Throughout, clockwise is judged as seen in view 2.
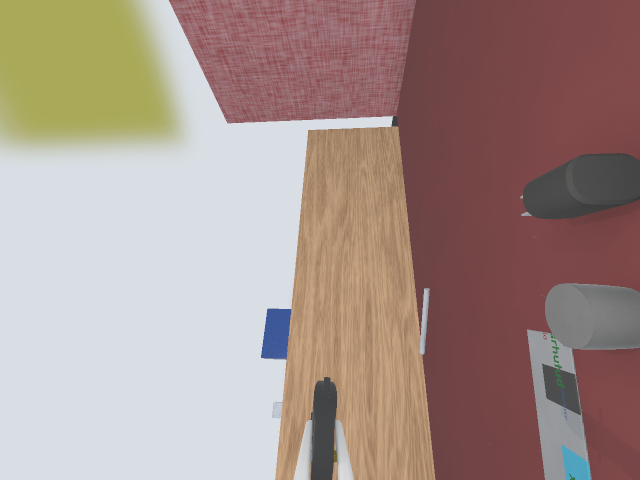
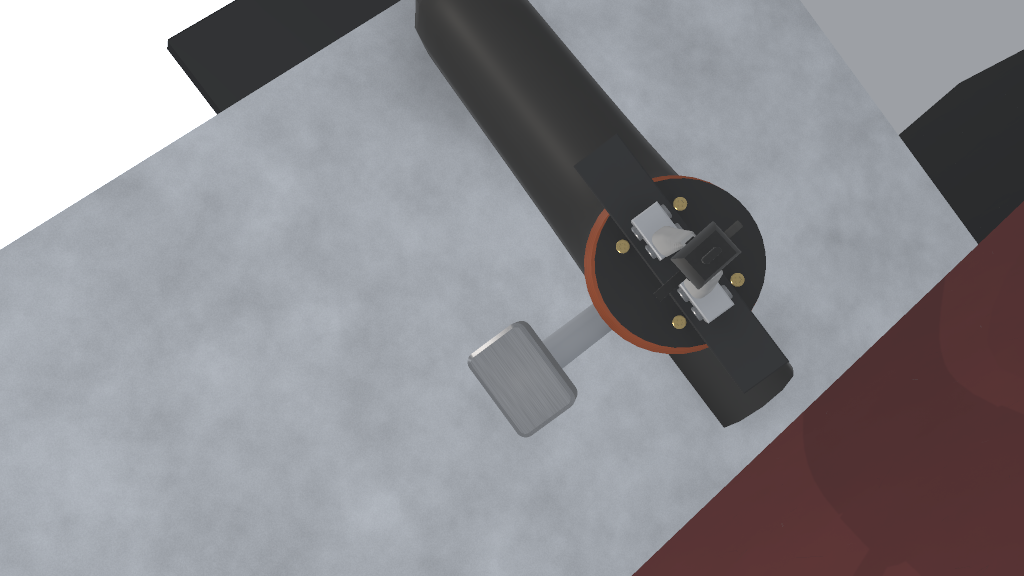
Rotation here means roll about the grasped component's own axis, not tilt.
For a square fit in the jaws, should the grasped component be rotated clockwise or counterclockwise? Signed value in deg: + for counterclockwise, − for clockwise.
-5
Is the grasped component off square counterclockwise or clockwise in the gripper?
Counterclockwise
